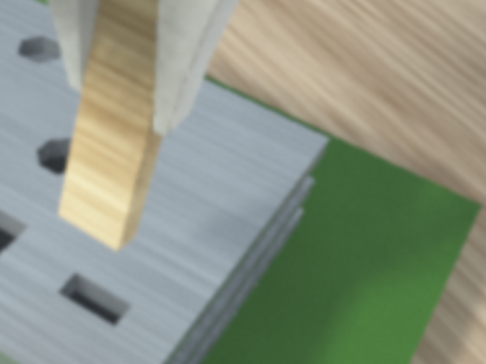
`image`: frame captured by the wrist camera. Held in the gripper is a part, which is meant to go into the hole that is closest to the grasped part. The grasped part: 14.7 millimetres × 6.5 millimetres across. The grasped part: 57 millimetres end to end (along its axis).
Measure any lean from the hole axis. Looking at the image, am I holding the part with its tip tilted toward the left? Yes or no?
Yes
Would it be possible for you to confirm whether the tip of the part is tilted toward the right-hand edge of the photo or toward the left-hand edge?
It is tilted toward the left-hand edge.
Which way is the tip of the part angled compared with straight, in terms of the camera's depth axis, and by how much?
Toward the camera, 8°
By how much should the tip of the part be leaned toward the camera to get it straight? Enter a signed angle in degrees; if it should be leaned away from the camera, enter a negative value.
-8°
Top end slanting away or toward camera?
away
